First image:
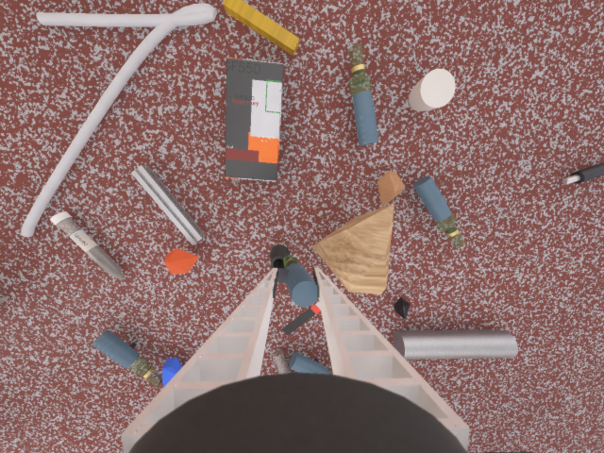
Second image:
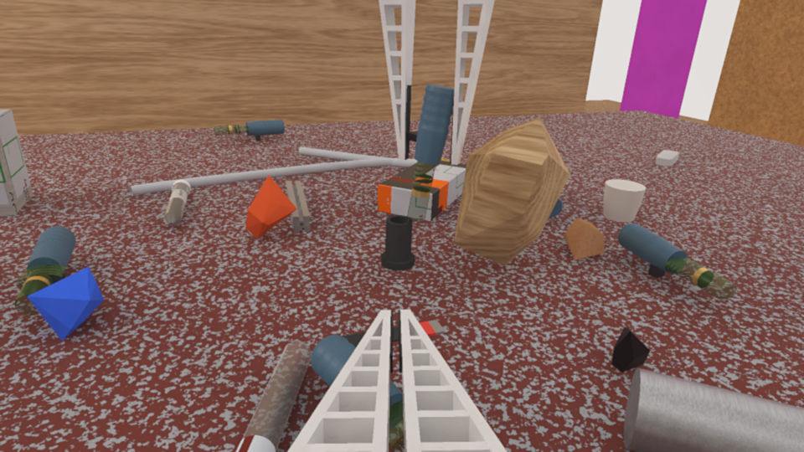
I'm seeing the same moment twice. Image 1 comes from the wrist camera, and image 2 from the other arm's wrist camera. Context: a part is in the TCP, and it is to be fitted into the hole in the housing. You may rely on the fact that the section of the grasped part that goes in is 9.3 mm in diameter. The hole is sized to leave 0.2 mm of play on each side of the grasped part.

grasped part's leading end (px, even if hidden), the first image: (289, 260)
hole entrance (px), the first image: (279, 264)
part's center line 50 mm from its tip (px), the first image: (299, 283)
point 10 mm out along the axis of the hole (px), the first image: (278, 269)
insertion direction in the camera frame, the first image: [-0.05, -0.21, 0.98]
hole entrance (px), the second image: (399, 219)
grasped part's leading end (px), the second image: (415, 218)
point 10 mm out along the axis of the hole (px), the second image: (400, 201)
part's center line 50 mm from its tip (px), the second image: (434, 121)
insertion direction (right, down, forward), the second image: [-0.04, 0.92, 0.38]
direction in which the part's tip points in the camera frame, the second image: [-0.17, 0.93, 0.34]
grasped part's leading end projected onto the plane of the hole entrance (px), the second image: (415, 220)
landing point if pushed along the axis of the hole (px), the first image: (289, 260)

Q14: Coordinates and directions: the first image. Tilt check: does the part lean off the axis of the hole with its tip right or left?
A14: left

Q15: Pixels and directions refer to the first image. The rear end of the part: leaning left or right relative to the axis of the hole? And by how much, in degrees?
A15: right, 6°

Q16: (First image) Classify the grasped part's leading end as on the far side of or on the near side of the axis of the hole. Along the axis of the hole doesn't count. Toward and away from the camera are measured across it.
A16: near side

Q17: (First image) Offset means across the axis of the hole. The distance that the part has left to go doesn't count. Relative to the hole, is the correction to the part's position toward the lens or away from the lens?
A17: Away from the lens

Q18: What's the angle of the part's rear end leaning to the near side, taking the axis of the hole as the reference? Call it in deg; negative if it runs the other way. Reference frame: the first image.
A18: 5

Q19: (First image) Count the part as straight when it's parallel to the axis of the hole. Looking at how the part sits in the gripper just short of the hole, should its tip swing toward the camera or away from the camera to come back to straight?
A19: Its tip should swing 5° toward the camera.
